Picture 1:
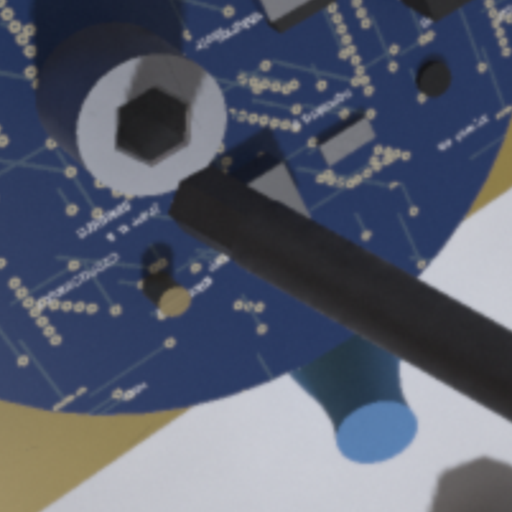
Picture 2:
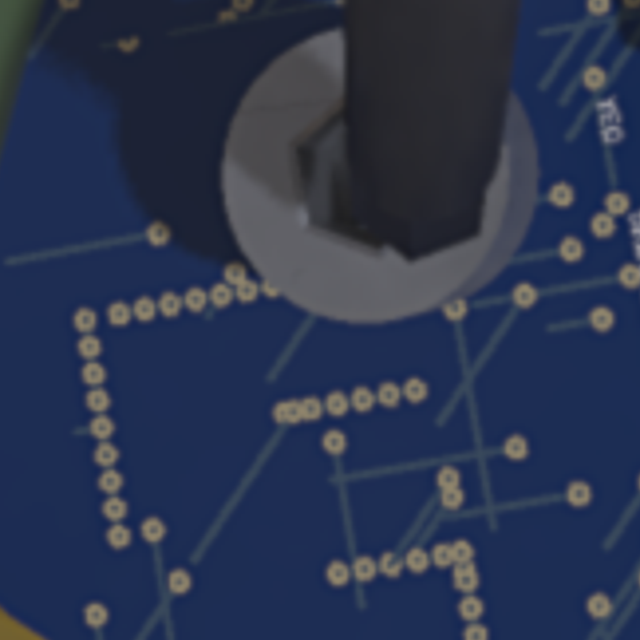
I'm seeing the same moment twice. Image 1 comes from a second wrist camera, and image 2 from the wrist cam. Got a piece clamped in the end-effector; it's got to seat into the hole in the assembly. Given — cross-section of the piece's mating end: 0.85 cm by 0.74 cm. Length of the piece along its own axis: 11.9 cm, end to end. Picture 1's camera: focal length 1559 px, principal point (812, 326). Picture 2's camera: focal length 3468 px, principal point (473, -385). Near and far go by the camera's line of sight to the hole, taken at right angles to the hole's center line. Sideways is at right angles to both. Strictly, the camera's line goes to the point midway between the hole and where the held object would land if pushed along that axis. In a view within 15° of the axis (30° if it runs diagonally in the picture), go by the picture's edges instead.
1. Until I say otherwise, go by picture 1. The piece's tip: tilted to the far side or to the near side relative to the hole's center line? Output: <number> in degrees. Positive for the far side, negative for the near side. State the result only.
-18

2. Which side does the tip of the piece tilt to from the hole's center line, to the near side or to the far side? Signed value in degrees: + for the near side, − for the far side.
18

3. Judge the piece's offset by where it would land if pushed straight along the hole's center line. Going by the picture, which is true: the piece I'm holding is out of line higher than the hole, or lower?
lower

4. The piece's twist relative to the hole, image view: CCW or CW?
CW

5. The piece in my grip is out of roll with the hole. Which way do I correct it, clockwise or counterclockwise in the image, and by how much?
Counterclockwise, by 17°.

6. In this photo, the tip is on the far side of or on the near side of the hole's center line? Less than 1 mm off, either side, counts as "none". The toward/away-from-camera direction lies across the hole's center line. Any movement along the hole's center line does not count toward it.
far side
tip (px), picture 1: (194, 196)
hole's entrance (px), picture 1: (154, 126)
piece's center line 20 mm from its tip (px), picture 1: (329, 273)
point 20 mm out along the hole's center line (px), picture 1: (238, 193)
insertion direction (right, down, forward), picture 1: [-0.70, -0.44, 0.57]
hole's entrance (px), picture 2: (364, 173)
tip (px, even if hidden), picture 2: (421, 192)
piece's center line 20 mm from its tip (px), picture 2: (426, 90)
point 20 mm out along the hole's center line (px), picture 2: (289, 175)
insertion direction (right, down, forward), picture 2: [0.17, 0.15, 0.97]
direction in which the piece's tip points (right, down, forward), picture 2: [-0.03, 0.41, 0.91]
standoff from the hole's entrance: 9 mm
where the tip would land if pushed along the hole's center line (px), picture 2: (449, 190)
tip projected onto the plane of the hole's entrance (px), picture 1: (158, 167)
